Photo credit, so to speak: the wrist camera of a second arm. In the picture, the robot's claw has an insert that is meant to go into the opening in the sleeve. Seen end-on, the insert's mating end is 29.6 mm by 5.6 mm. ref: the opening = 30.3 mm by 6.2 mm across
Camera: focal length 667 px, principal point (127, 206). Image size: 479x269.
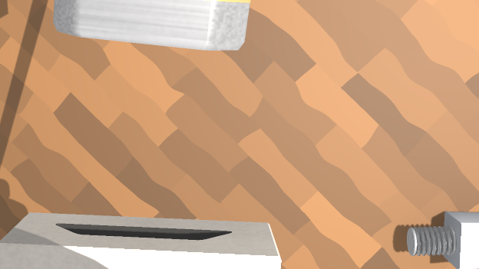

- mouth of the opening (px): (141, 232)
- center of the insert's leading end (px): (144, 41)
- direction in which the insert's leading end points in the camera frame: [-0.08, 0.94, 0.34]
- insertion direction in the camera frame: [-0.01, 0.97, 0.24]
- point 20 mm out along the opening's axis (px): (143, 112)
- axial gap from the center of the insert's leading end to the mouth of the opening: 30.9 mm
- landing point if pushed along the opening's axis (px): (140, 239)
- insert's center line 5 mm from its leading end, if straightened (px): (144, 7)
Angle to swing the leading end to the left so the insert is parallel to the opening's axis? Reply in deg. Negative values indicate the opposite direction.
-4
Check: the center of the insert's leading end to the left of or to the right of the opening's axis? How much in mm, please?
left, 0.1 mm
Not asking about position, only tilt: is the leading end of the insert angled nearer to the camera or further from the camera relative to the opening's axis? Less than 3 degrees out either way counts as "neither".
further
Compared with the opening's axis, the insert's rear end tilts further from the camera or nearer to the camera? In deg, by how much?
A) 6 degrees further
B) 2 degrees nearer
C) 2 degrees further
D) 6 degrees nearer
D
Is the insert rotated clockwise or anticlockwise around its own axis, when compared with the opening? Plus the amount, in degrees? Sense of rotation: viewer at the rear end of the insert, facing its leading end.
clockwise, 2 degrees
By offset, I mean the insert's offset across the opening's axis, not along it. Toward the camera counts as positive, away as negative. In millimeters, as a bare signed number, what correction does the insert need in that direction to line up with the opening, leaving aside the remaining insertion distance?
-4.2
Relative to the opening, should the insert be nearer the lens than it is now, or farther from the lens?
Farther
